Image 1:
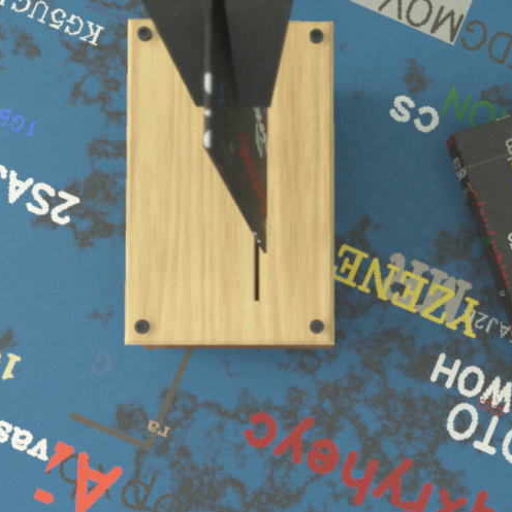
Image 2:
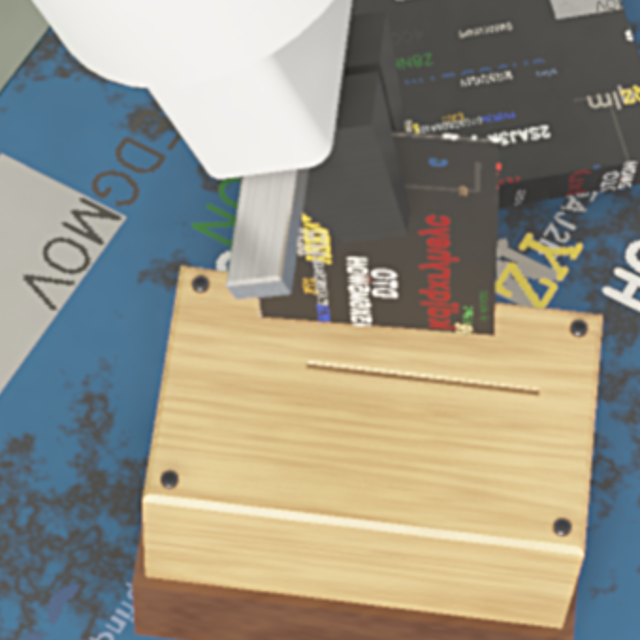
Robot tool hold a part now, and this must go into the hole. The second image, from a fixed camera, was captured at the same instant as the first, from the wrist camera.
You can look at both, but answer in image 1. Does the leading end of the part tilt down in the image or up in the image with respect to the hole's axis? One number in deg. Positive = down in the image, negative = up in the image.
4.6
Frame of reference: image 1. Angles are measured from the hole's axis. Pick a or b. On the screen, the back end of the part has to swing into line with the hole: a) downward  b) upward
a
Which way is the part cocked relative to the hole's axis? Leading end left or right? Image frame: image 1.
right
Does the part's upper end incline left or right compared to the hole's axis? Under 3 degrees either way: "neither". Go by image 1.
left
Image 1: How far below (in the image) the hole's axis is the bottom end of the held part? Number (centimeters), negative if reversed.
-1.2
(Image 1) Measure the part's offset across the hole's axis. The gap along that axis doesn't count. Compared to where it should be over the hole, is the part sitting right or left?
right
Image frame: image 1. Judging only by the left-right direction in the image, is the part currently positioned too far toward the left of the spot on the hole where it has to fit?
No
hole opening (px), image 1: [257, 212]
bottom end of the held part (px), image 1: [265, 159]
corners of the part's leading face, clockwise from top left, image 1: [265, 74], [268, 73], [266, 248], [263, 248]
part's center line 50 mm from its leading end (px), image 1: [241, 81]
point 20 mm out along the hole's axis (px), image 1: [253, 199]
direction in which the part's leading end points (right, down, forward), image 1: [0.04, 0.12, 0.99]
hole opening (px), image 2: [422, 378]
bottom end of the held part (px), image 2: [376, 325]
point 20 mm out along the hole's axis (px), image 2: [429, 335]
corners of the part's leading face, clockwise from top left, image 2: [266, 315], [488, 332], [488, 335], [266, 318]
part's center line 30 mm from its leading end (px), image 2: [373, 263]
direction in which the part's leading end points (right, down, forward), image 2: [0.09, 0.39, 0.91]
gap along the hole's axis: 1.6 cm
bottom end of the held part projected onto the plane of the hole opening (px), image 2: [372, 360]
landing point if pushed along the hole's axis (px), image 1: [267, 173]
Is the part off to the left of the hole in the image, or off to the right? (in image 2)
It's off to the left.
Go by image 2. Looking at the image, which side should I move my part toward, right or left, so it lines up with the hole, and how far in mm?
Right, 12 mm
